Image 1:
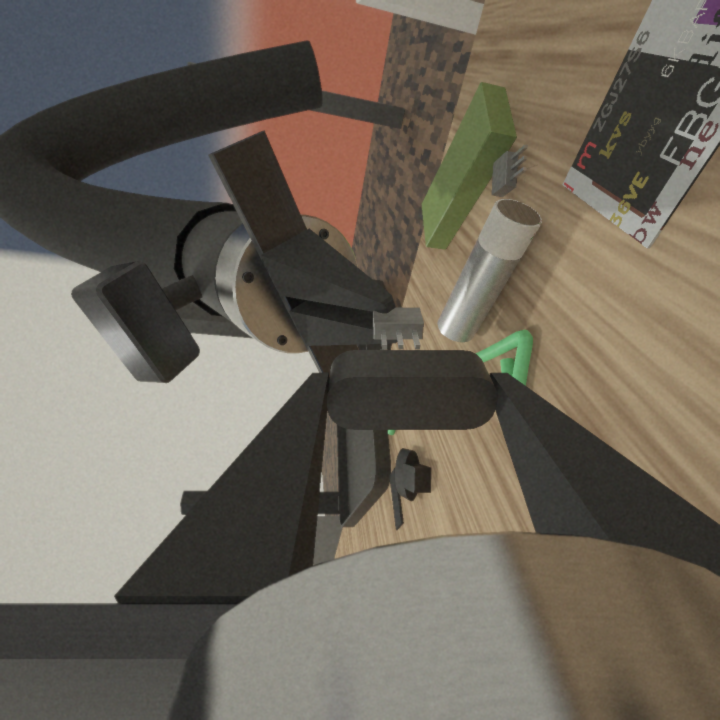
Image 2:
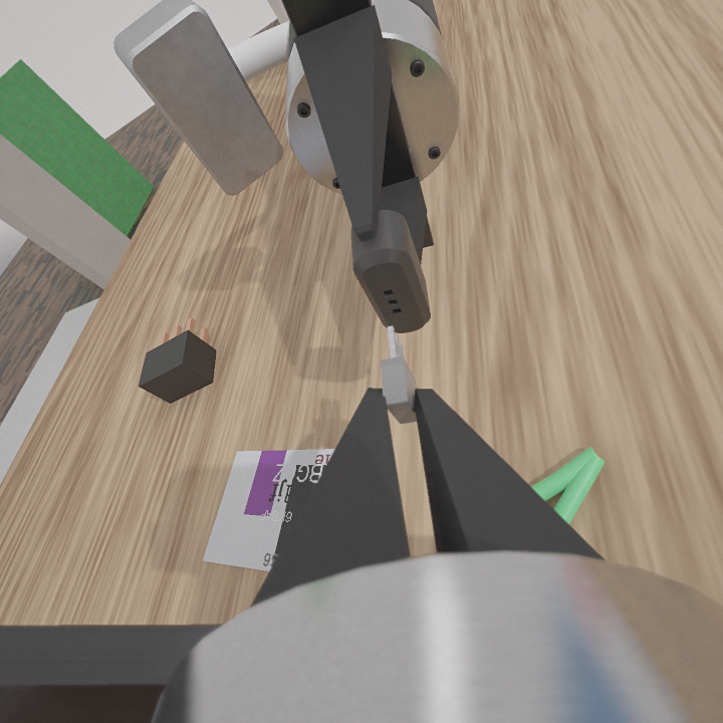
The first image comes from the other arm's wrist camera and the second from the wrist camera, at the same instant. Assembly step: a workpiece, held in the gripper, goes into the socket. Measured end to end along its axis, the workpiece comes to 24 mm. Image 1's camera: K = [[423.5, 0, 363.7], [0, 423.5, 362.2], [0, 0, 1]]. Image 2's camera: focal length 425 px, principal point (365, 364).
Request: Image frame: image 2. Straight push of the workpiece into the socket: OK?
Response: Yes. It's lined up and straight, so guide it straight in.
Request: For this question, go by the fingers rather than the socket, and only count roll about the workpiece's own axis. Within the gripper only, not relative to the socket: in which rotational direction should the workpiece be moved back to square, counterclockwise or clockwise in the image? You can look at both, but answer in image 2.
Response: Clockwise
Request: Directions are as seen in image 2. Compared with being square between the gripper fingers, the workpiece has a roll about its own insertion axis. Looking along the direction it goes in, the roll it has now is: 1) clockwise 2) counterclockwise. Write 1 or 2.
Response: 2
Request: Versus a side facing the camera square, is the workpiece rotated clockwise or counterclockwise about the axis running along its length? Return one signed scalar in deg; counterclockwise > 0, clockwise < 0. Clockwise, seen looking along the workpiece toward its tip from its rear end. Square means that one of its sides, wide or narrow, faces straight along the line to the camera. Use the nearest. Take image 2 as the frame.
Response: 11.4
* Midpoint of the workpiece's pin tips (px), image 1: (401, 347)
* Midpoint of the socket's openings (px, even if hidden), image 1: (405, 367)
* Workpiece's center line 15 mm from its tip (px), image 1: (397, 325)
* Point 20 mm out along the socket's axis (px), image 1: (400, 335)
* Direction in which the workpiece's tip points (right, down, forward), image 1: [0.00, 0.51, -0.86]
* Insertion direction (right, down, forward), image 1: [0.00, 0.51, -0.86]
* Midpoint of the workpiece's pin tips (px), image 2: (395, 336)
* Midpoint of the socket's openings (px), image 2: (392, 302)
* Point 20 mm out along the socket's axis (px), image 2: (399, 362)
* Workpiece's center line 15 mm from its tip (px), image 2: (400, 384)
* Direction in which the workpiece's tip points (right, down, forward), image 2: [-0.06, -0.89, 0.44]
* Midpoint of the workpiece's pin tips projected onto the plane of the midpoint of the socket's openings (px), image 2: (391, 302)
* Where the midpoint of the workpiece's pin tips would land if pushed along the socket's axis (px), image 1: (404, 367)
